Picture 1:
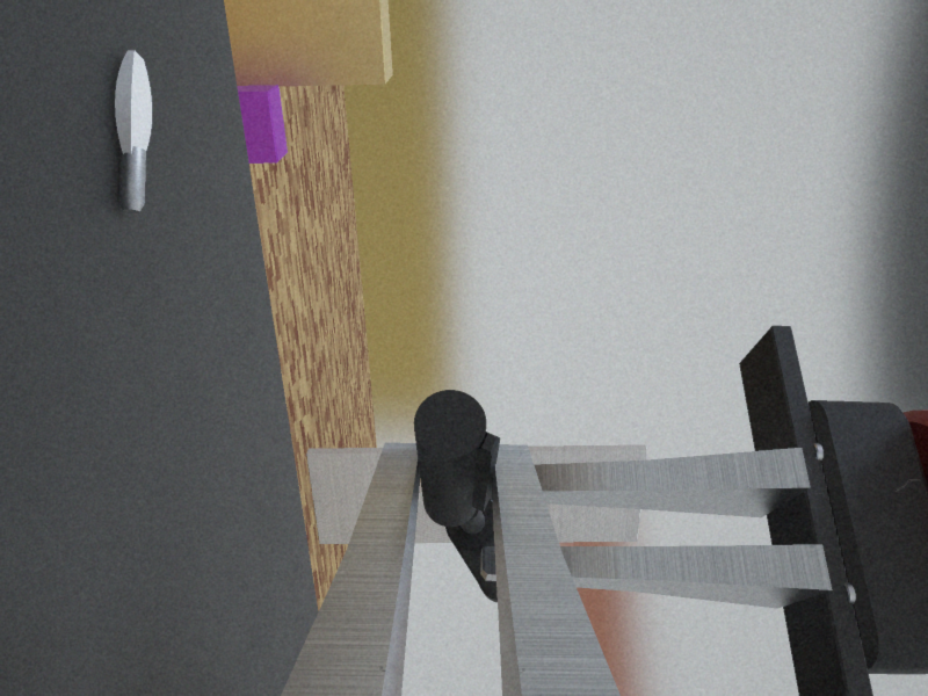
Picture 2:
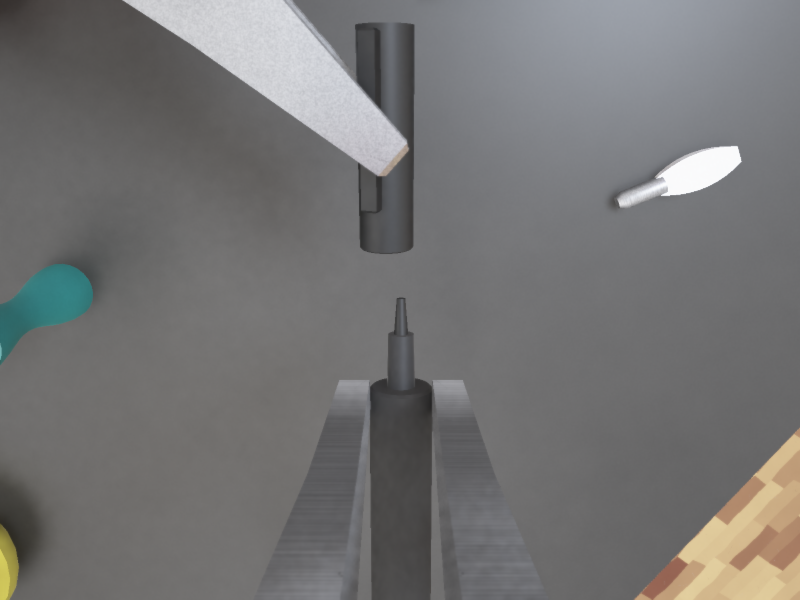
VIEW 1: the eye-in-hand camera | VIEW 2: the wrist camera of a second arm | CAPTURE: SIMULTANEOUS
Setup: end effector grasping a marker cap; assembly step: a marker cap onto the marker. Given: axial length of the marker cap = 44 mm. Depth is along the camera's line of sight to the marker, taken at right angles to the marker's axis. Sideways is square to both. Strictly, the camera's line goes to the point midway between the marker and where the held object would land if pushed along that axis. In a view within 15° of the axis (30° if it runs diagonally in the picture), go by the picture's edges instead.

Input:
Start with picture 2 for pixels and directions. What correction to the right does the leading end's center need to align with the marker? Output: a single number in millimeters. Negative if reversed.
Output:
3
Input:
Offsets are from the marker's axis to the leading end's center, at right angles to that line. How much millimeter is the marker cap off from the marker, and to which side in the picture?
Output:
3 mm to the left
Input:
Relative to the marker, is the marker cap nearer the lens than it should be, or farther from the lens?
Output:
Farther
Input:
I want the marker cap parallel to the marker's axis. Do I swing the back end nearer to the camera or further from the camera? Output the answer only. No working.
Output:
further
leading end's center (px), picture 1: (450, 500)
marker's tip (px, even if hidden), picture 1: (462, 499)
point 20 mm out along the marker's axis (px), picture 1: (449, 472)
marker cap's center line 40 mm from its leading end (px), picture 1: (450, 432)
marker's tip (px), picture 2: (401, 298)
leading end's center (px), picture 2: (386, 247)
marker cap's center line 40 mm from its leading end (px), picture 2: (385, 47)
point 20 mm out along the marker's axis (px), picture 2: (401, 204)
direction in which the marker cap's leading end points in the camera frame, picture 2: [0.00, 0.95, 0.32]
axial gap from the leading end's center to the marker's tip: 11 mm
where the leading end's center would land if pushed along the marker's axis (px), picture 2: (386, 297)
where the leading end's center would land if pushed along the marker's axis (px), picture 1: (457, 513)
